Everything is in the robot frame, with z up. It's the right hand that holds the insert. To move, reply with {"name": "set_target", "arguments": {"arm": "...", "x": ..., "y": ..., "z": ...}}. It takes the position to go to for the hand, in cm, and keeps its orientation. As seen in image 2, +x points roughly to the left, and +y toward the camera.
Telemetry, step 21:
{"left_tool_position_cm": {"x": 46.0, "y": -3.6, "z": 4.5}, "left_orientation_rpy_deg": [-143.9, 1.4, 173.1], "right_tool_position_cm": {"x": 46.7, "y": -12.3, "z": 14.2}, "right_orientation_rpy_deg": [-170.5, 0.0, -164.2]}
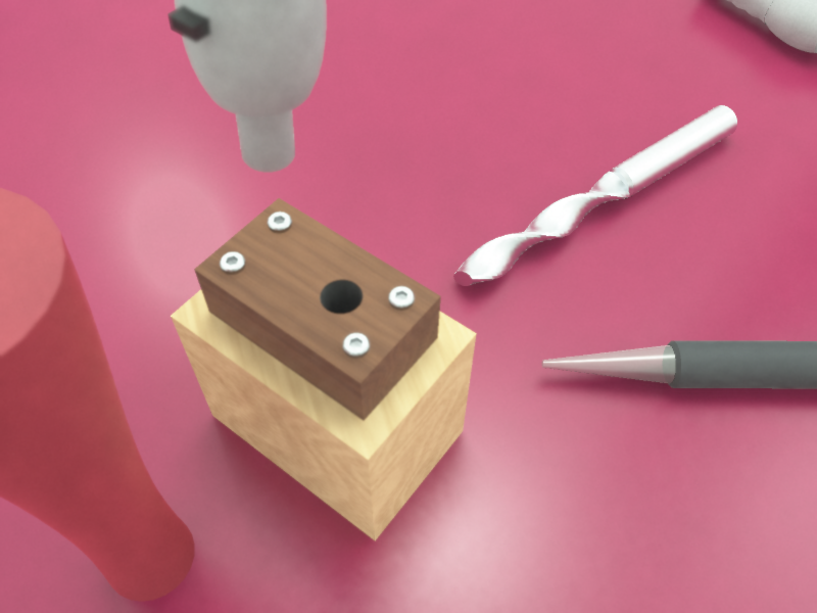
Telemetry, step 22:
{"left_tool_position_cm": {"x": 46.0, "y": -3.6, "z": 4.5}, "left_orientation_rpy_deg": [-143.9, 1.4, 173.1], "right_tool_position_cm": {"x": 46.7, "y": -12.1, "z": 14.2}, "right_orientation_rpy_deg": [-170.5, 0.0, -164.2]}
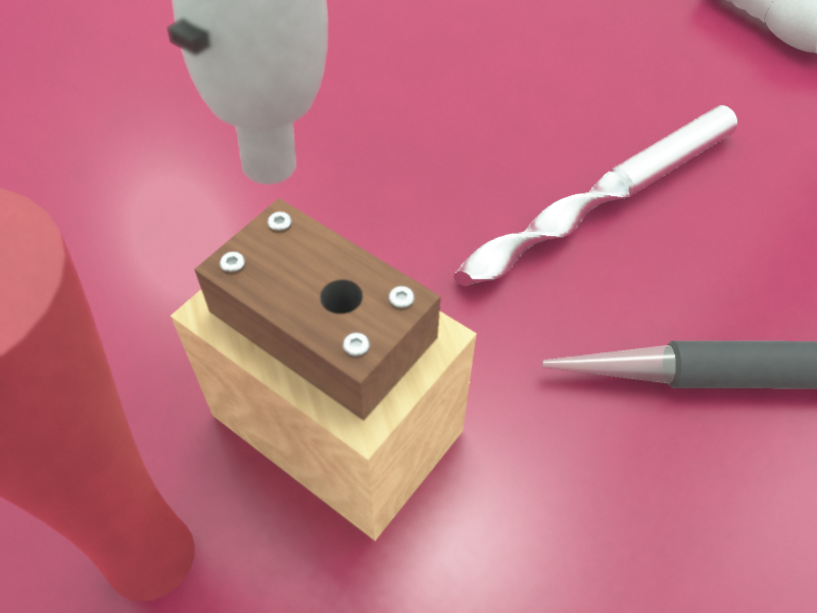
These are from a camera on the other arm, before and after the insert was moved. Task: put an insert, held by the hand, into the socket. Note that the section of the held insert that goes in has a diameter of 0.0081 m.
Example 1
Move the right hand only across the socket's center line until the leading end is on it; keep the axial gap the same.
{"name": "set_target", "arguments": {"arm": "right", "x": 45.8, "y": -12.4, "z": 14.2}}
